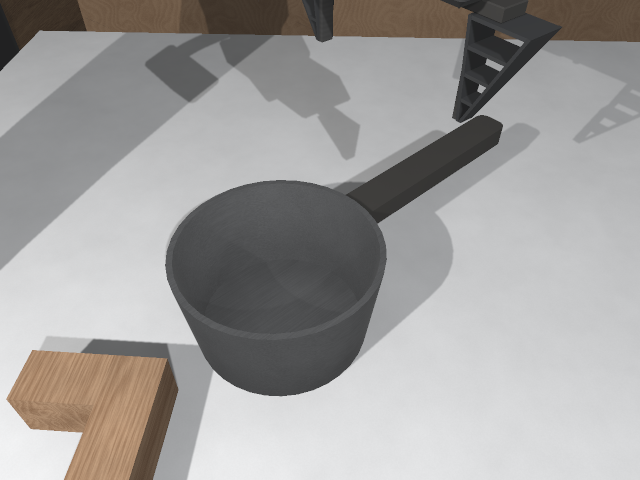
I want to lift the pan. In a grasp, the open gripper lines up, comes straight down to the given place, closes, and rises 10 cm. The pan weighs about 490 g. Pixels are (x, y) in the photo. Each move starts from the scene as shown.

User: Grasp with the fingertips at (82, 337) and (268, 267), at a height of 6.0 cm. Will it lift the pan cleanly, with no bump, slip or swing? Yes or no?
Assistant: No

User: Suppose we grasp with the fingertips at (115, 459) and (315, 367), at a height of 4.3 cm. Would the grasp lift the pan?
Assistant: No
